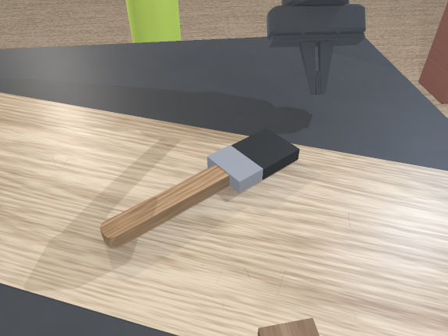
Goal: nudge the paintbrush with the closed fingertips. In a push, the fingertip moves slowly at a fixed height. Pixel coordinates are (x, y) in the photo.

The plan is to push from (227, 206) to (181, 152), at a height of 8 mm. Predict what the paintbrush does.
It slides, and turns clockwise by about 45° (seen from above).
